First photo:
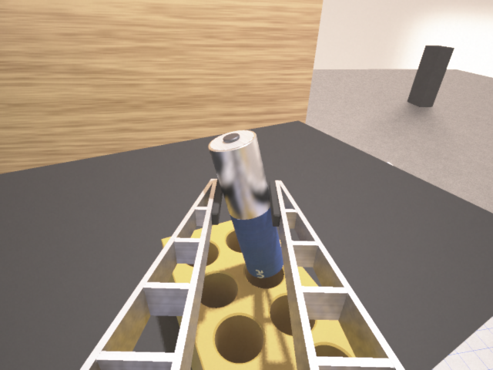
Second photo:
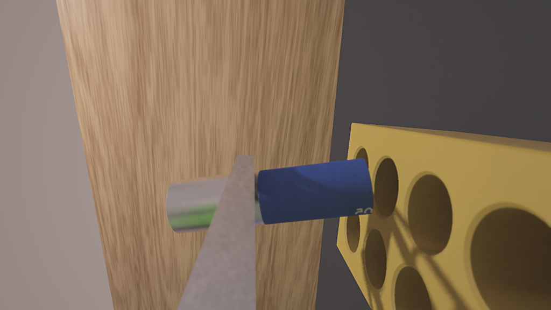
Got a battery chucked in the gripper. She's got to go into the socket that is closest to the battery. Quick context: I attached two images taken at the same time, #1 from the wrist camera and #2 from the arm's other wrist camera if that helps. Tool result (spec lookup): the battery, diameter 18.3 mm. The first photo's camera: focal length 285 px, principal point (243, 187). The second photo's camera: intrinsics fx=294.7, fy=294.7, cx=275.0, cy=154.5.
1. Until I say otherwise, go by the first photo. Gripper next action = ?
Swing the battery's rear end 15° to the right, pivoting on its tip. Then slide it straight in.
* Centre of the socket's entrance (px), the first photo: (264, 271)
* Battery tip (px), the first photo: (265, 263)
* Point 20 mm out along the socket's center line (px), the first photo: (267, 240)
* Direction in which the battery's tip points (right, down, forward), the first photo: [0.23, 0.83, 0.50]
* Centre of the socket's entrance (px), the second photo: (383, 187)
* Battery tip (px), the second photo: (367, 185)
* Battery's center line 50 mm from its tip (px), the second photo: (219, 201)
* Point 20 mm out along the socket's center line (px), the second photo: (323, 182)
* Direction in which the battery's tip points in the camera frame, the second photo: [0.99, -0.12, -0.10]
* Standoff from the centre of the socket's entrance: 5.5 mm
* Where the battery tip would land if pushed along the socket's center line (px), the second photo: (383, 186)
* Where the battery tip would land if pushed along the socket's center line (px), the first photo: (264, 271)
